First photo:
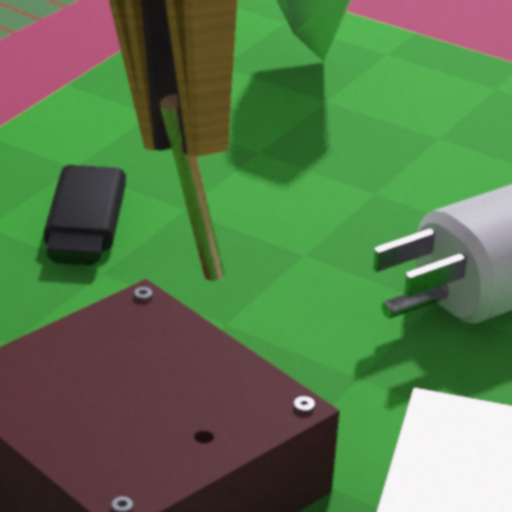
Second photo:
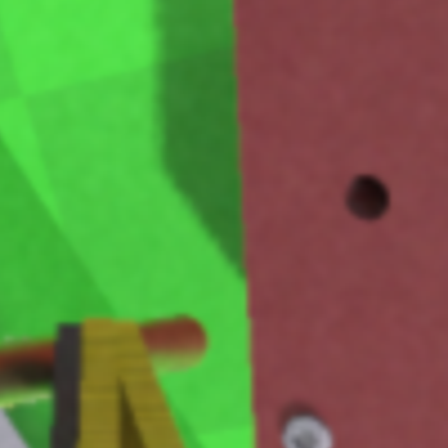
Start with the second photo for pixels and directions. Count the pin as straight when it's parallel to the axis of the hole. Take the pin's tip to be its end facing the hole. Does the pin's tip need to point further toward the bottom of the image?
No
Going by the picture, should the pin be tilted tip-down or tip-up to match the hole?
tip-up
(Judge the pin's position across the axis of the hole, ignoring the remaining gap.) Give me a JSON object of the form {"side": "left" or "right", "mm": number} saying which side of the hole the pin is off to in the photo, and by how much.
{"side": "left", "mm": 2}
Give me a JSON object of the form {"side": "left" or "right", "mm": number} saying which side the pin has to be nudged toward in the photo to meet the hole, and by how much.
{"side": "right", "mm": 2}
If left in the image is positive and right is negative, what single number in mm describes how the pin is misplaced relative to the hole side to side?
+2 mm
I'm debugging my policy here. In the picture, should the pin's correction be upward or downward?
Downward
